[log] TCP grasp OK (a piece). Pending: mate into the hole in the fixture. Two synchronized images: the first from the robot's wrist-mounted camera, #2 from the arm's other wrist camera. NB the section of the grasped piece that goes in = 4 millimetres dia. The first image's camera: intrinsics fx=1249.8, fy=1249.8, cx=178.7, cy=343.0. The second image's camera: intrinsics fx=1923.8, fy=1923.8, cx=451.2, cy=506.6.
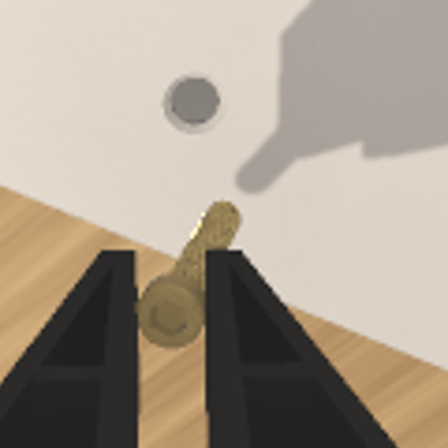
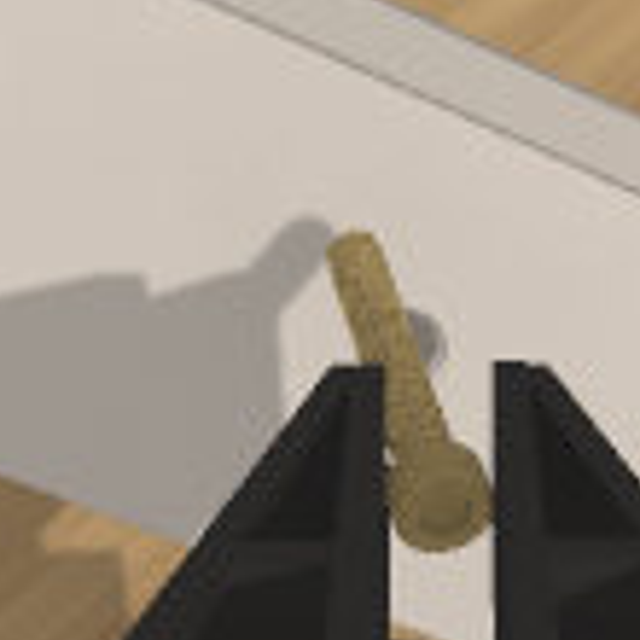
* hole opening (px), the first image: (195, 104)
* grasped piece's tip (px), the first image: (224, 217)
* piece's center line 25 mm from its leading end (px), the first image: (178, 300)
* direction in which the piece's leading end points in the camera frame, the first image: [0.20, -0.39, 0.90]
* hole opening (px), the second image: (400, 348)
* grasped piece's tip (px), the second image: (353, 252)
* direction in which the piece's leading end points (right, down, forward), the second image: [-0.22, -0.62, 0.75]
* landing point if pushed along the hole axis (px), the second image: (355, 217)
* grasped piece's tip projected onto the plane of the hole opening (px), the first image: (221, 193)
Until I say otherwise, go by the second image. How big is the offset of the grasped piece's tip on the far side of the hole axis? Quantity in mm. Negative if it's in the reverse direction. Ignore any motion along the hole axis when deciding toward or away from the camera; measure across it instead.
-10
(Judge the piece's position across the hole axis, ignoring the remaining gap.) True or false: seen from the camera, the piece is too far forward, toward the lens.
True
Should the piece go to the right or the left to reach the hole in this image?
The right
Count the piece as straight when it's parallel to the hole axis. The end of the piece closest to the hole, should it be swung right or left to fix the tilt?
It should be swung right.
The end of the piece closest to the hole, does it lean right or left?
It leans left.
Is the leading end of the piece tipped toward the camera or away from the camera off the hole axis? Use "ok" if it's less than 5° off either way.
toward
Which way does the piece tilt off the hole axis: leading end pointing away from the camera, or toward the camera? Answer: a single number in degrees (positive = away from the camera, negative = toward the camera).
-7
